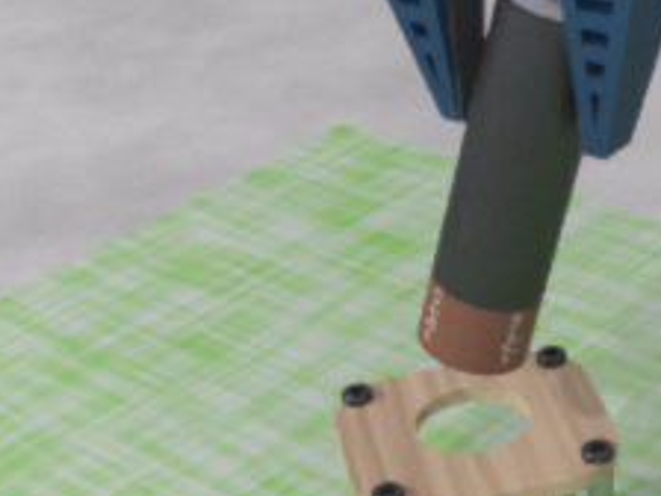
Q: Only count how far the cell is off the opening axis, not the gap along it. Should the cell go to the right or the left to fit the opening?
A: It should go to the left.
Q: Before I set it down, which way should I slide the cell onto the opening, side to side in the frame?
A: Left
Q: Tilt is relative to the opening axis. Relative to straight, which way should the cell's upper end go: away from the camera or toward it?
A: Its upper end should go away from the camera.
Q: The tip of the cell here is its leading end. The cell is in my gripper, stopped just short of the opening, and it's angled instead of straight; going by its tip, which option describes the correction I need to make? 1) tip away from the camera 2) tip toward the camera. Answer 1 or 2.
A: 2
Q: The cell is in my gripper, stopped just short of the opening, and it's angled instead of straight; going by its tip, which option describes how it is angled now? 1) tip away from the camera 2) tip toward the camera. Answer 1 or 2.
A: 1
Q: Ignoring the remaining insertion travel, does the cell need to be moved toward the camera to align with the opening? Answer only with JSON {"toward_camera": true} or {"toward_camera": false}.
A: {"toward_camera": true}
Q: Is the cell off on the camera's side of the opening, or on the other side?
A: the other side
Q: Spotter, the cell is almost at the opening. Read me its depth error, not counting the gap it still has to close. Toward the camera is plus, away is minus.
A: -3.4 mm
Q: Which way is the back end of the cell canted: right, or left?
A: It's canted right.
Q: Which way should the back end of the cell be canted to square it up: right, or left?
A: It should be canted left.
